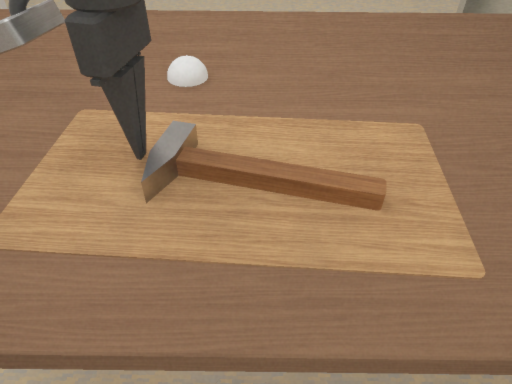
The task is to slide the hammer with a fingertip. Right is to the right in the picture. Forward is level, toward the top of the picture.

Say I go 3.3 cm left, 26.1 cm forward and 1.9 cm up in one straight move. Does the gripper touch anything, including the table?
No
